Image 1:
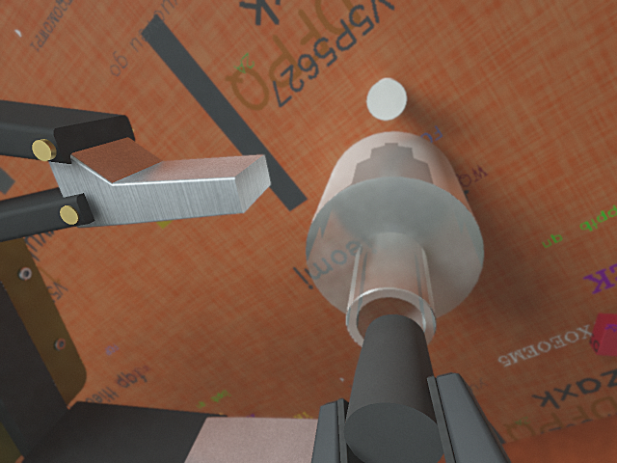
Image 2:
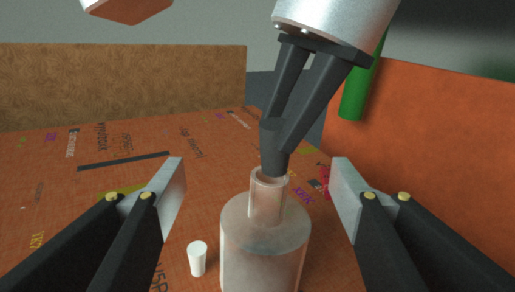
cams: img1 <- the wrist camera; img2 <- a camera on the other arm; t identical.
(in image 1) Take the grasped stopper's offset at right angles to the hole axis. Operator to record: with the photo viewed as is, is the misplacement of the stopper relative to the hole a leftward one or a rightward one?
Rightward
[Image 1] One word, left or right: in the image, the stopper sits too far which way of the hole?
right
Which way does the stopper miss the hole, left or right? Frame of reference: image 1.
right
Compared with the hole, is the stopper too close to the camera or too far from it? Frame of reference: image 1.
Too far
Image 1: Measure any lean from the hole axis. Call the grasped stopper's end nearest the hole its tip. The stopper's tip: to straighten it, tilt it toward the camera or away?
Toward, by 4°.
